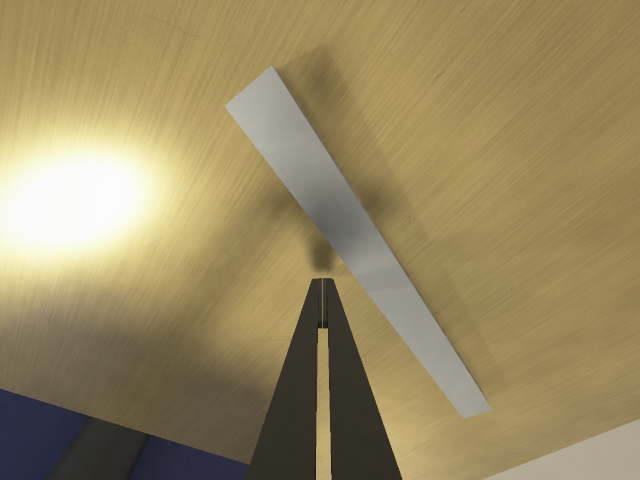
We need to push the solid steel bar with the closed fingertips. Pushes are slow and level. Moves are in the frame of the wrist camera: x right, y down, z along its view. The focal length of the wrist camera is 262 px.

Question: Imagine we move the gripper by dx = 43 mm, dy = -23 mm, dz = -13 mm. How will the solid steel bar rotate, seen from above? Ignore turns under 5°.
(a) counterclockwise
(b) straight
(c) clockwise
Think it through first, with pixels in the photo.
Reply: The push goes from (322, 281) to (418, 235).
In the photo, it goes mostly right.
The center of mass is at (401, 301).
The push's line passes above the center of mass.
Pushing right, above the center of mass, turns it clockwise.
Answer: c

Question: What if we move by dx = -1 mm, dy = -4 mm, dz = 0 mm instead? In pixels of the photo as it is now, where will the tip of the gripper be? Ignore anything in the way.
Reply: (321, 273)
